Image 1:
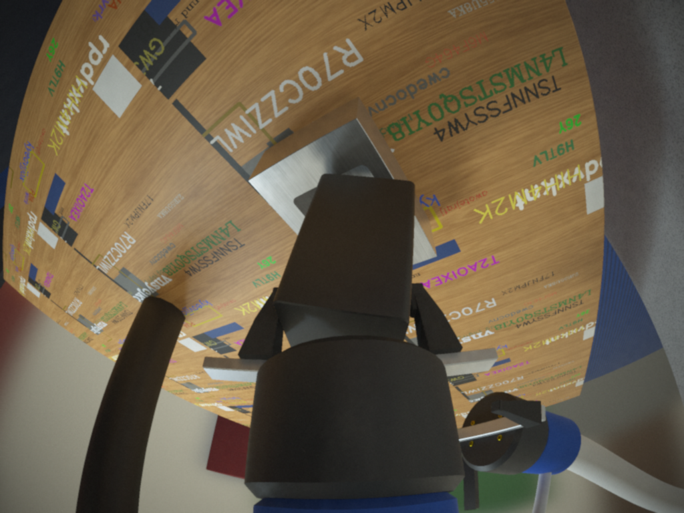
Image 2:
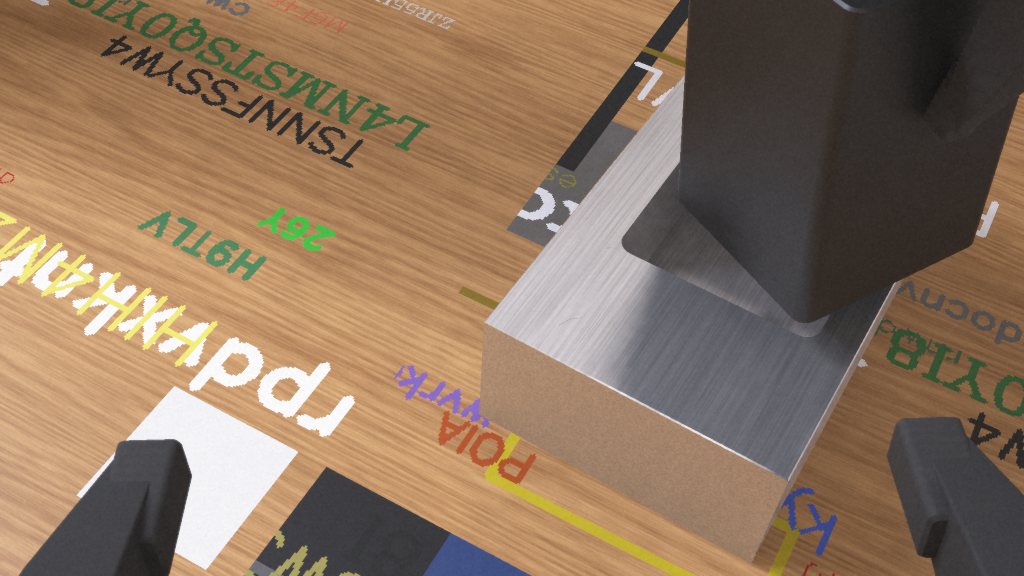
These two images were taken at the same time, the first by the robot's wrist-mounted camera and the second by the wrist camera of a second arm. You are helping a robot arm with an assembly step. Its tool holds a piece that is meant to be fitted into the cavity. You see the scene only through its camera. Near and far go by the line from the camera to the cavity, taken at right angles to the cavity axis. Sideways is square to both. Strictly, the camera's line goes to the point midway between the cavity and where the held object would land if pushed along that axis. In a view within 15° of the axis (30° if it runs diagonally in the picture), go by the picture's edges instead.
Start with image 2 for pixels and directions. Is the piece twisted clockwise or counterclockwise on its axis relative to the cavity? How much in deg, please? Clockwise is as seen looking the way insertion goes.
Clockwise, 30 deg
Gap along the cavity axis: 10 mm
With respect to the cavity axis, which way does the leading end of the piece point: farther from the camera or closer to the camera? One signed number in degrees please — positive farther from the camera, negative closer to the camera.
-1
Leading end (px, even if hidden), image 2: (821, 218)
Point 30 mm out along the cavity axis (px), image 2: (782, 144)
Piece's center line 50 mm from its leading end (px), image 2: (849, 59)
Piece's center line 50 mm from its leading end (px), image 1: (354, 275)
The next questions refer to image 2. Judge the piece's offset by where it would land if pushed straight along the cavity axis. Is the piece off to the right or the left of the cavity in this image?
The right
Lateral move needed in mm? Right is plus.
-15 mm
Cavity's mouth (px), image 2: (757, 225)
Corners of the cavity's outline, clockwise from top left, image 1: (290, 199), (364, 163), (404, 226), (335, 252)
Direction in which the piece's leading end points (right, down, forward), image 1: [0.18, -0.74, 0.64]
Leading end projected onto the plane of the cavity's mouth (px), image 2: (811, 244)
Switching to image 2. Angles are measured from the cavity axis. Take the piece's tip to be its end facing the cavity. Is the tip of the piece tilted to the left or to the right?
The tip is tilted to the right.
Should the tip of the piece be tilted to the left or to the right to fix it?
The tip should be tilted to the left.
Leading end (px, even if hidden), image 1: (366, 212)
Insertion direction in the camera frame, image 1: [0.07, -0.71, 0.70]
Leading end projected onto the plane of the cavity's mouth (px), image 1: (366, 202)
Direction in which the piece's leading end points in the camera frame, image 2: [0.06, 0.67, 0.74]
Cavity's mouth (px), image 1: (348, 212)
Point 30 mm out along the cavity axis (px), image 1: (345, 243)
